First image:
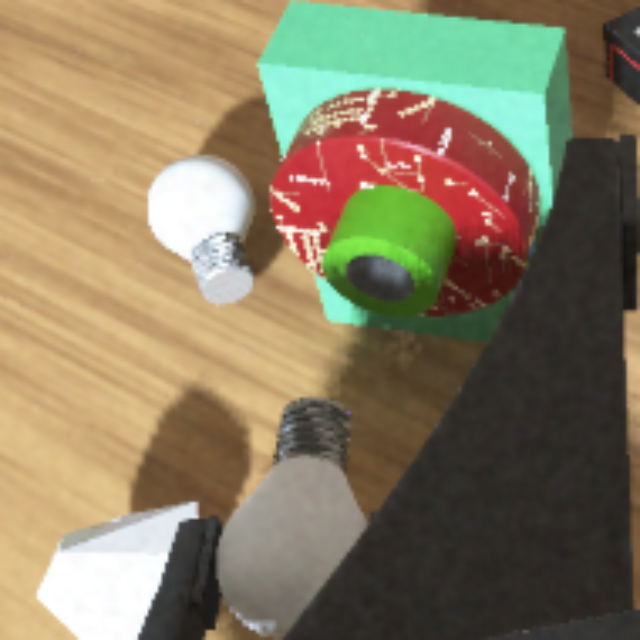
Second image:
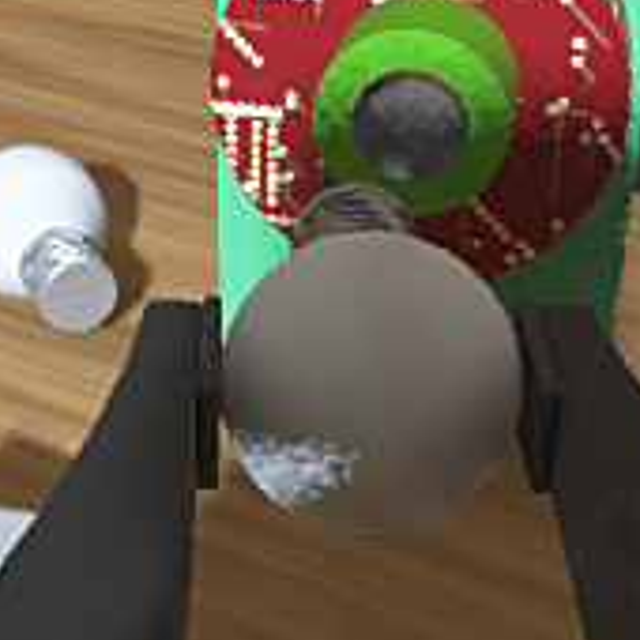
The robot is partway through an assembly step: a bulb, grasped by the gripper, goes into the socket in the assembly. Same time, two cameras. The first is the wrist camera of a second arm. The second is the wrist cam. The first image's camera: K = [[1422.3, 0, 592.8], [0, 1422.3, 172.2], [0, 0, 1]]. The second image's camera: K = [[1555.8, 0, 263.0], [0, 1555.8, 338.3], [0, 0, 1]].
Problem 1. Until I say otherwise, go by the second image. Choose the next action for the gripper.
Swing the bulb's tail end 11 degrees left and 4 degrees away from the camera, pivoting on its leading end. Shift the bulb 1.7 mm right and 0.7 mm away from the camera. Then slide it straight in.
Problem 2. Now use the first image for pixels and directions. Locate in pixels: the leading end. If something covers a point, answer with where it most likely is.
(317, 416)
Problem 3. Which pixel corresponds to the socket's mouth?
(380, 278)
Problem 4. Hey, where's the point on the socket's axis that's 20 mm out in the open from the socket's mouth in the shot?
(351, 353)
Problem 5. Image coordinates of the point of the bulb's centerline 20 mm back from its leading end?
(303, 505)
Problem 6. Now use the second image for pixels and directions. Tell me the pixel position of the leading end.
(353, 238)
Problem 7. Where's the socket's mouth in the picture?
(409, 125)
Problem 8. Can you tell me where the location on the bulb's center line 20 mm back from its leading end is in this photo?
(363, 326)
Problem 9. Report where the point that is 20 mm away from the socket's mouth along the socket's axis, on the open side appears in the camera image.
(387, 188)
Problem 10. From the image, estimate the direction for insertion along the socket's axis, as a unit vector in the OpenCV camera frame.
[0.21, -0.49, 0.85]
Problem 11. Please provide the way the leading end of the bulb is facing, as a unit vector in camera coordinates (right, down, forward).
[0.00, -0.49, 0.87]
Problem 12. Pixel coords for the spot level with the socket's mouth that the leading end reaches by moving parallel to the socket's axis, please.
(398, 115)
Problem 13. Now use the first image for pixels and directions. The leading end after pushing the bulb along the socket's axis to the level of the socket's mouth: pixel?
(372, 273)
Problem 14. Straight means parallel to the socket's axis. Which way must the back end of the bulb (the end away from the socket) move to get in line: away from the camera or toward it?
Away from the camera
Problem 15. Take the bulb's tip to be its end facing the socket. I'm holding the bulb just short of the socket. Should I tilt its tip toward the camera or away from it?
Toward the camera.
